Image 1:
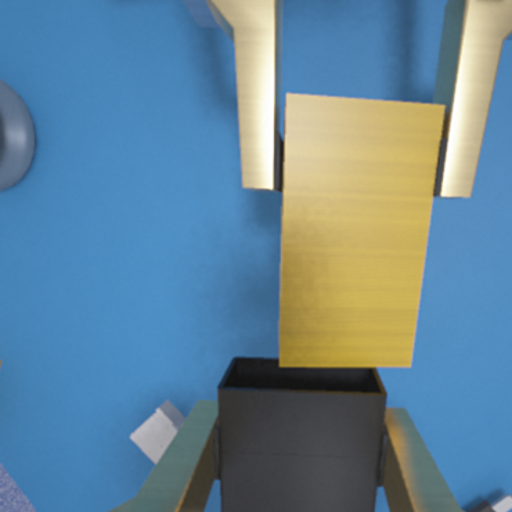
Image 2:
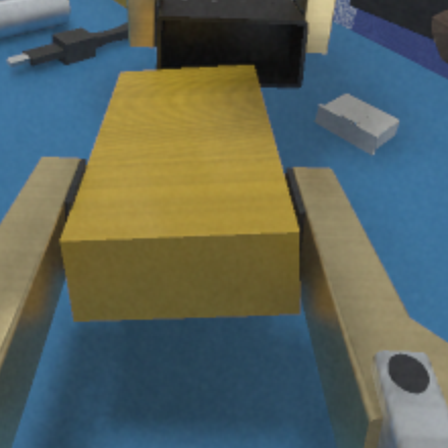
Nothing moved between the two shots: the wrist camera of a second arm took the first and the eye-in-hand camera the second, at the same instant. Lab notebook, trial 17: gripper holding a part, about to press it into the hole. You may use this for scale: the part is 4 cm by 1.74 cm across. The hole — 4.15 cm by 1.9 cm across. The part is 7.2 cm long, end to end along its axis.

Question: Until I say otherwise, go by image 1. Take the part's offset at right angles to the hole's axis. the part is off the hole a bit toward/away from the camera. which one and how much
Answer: away, 14.7 mm
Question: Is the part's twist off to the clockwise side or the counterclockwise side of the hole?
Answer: counterclockwise
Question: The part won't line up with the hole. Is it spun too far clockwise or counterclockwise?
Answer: It's spun 5.7° too far counterclockwise.
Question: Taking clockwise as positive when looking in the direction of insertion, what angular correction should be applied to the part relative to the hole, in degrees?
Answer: 5.7°
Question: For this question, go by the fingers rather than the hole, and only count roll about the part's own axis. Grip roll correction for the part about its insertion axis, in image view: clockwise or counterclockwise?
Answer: clockwise
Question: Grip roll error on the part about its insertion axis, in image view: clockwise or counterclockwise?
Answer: counterclockwise
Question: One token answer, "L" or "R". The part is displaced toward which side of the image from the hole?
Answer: R
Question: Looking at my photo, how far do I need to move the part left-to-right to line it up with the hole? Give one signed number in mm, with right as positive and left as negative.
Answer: -11.2 mm
